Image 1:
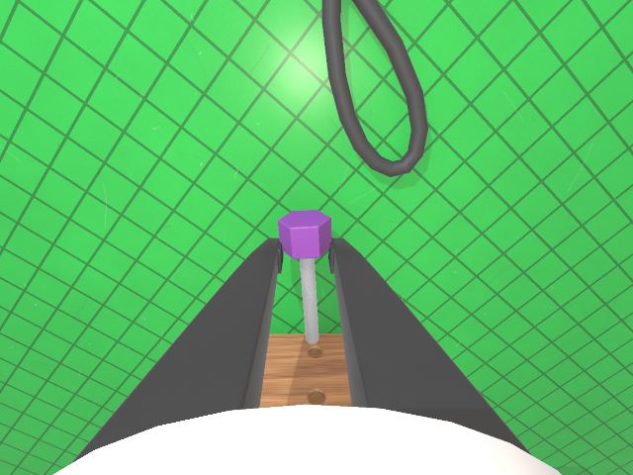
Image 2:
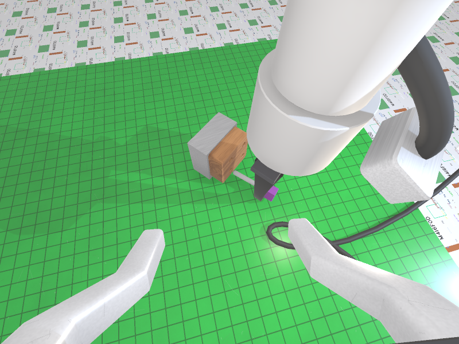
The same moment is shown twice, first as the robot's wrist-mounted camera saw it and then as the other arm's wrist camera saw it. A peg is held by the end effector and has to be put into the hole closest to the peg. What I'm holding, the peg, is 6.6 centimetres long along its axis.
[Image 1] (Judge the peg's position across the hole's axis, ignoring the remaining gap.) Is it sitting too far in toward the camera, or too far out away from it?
Too far out away from it

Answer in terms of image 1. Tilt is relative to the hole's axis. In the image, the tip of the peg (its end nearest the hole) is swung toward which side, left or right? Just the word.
right

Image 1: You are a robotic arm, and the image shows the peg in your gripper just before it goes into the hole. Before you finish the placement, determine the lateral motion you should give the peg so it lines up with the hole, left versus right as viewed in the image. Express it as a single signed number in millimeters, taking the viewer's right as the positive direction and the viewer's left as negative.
+1.4 mm

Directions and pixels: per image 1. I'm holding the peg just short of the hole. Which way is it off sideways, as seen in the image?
Left.

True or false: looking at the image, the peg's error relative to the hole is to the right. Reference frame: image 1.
False
